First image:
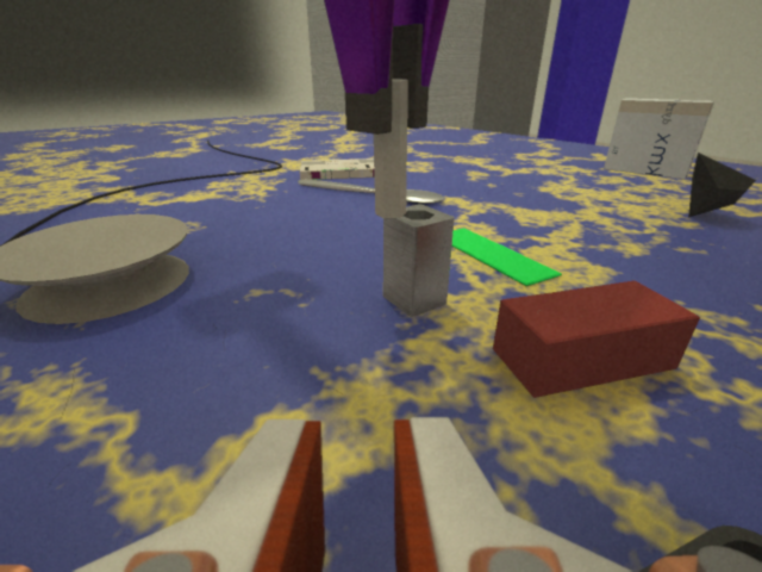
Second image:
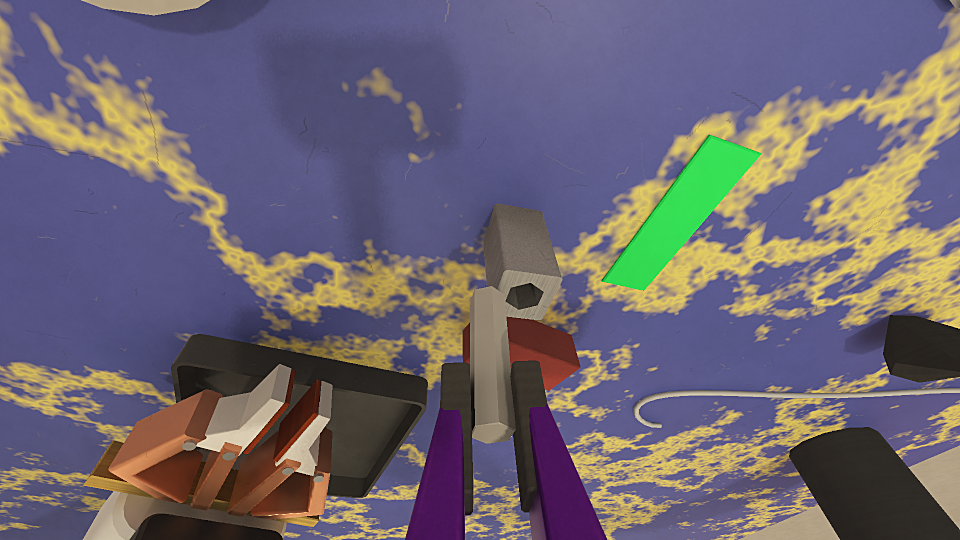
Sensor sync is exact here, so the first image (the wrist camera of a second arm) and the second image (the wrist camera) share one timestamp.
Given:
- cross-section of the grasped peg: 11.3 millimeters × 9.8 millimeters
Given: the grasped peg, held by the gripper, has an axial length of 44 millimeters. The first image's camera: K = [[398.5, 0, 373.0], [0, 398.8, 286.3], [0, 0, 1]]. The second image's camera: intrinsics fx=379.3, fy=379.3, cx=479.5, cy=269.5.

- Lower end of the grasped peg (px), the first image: (390, 214)
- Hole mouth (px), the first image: (418, 214)
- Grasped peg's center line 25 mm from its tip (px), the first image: (390, 142)
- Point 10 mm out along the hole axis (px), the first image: (419, 189)
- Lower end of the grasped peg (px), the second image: (487, 297)
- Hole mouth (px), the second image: (524, 296)
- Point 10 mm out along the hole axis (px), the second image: (528, 320)
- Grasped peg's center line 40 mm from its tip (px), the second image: (491, 418)
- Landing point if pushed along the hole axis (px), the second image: (486, 291)
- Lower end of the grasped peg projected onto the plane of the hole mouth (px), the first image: (390, 221)

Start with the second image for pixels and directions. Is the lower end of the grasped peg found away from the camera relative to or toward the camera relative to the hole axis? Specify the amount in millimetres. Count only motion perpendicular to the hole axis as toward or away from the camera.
Toward, 5 mm

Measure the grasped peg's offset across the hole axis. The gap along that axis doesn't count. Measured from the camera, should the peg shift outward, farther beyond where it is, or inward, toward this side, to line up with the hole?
Outward

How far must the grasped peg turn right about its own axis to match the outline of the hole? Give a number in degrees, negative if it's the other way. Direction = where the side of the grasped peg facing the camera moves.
-1

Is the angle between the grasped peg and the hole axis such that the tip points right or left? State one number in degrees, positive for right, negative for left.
+2

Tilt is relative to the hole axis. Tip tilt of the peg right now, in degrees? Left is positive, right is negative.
-2°
